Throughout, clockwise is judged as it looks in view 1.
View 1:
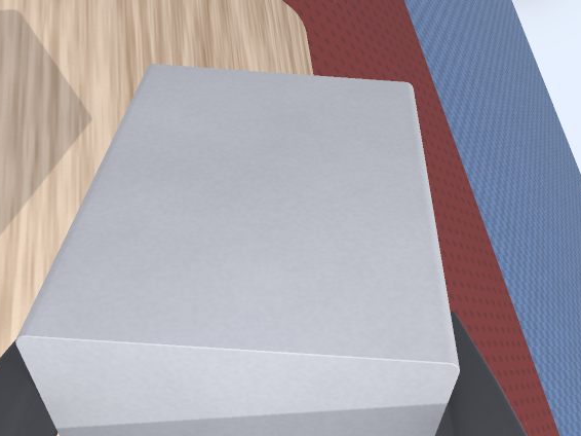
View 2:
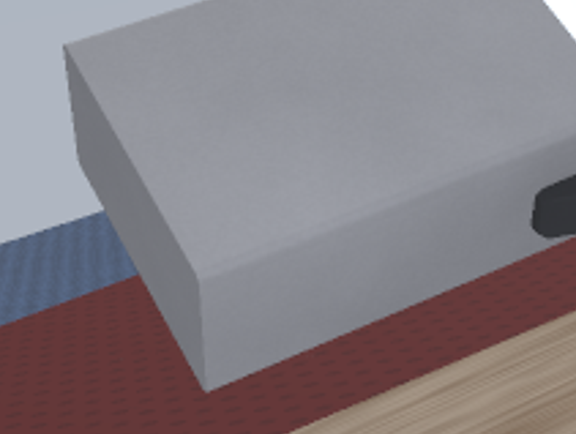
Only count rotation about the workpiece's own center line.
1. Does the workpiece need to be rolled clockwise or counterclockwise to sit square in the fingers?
counterclockwise
